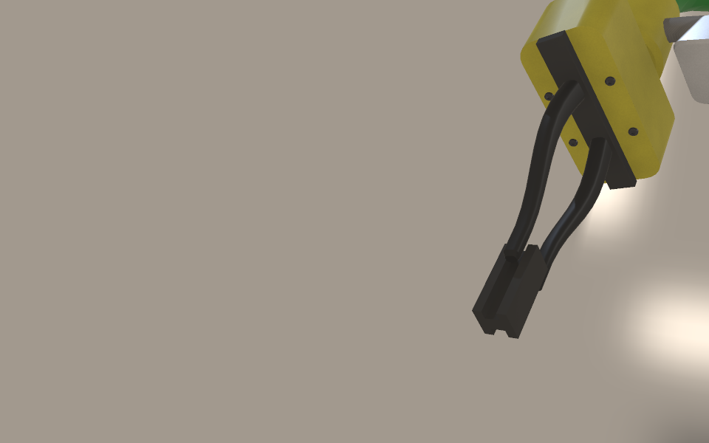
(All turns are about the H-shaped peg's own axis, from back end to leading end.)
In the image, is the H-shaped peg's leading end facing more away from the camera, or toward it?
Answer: toward

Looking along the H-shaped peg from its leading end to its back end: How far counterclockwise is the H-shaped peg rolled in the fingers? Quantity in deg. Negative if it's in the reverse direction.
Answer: -7

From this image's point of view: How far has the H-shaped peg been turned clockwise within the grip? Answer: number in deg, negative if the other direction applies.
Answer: 7
